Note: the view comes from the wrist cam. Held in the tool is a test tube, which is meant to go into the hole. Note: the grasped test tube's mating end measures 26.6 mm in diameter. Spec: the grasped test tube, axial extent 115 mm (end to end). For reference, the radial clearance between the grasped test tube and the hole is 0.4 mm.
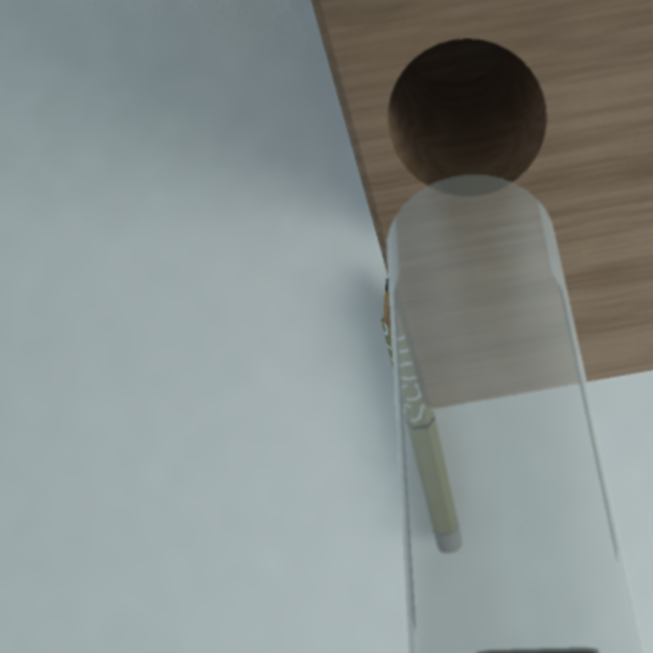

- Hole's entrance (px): (468, 121)
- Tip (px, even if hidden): (471, 244)
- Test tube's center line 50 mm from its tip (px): (503, 489)
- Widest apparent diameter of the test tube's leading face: 150 px
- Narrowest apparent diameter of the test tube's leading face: 123 px
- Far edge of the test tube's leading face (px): (479, 302)
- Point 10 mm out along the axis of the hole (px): (471, 148)
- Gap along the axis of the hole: 26 mm
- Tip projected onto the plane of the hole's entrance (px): (461, 169)
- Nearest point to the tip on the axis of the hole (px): (478, 194)
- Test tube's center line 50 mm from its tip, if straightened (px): (497, 454)

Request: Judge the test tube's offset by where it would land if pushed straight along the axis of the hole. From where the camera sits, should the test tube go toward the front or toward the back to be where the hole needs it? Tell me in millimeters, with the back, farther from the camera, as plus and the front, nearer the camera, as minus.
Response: -8 mm

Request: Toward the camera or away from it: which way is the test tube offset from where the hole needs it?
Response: Away

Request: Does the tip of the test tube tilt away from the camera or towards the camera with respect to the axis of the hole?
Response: Towards

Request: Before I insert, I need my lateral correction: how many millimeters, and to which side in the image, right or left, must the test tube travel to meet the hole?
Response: 2 mm, right

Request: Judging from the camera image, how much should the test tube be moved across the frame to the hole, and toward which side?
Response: 2 mm toward the right
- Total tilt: 7.5°
